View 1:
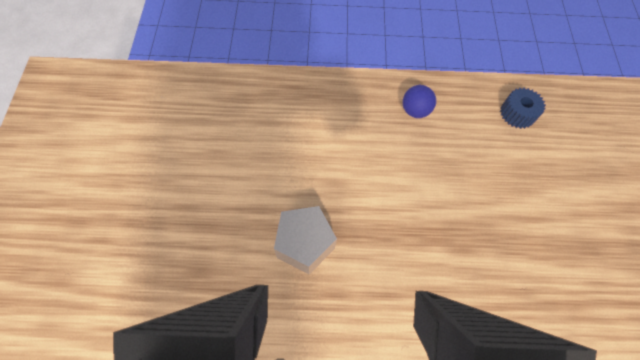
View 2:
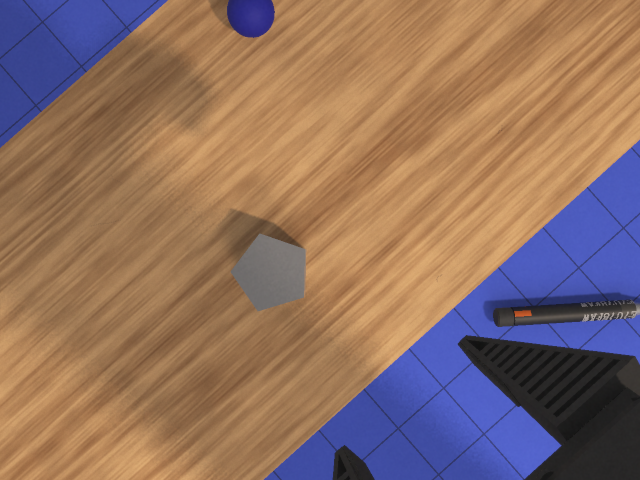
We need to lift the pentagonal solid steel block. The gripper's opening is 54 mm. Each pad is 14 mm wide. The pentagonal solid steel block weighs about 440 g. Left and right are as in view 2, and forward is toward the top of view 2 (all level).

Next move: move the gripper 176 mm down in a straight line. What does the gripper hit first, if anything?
Nothing
